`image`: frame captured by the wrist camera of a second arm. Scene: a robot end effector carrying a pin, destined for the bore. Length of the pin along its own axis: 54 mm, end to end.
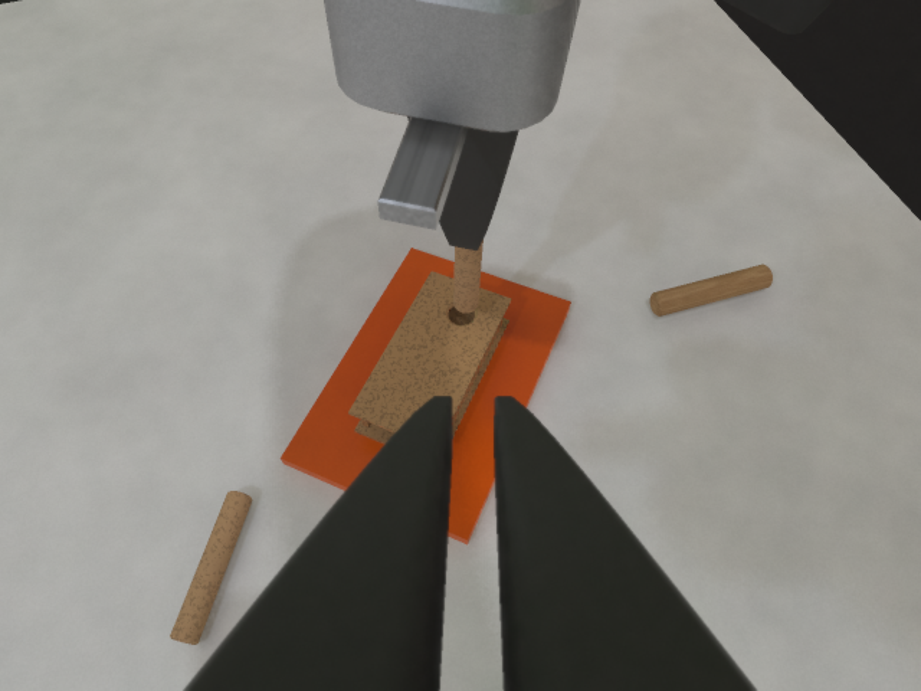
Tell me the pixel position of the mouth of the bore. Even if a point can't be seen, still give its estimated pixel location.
(461, 312)
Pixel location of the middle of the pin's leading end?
(465, 303)
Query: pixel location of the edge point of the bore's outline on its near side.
(461, 324)
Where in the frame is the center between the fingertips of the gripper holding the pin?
(468, 231)
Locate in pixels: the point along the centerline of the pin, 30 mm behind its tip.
(468, 258)
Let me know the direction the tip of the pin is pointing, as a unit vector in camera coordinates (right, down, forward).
[-0.02, 0.50, 0.87]
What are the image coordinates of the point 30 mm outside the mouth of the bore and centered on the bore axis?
(461, 268)
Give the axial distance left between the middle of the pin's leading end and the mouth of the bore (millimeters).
13.3 mm
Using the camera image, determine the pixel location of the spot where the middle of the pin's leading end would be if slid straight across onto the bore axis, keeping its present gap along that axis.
(461, 294)
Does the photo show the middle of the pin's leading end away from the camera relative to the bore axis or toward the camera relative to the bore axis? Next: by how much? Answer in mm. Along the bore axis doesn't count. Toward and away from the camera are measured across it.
Toward, 4.8 mm
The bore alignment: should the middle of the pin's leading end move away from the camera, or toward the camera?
Away
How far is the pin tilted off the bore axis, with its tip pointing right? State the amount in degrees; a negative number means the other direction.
-2
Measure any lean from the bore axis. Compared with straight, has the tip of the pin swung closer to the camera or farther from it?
farther
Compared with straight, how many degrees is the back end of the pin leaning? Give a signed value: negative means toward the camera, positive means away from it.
-2°
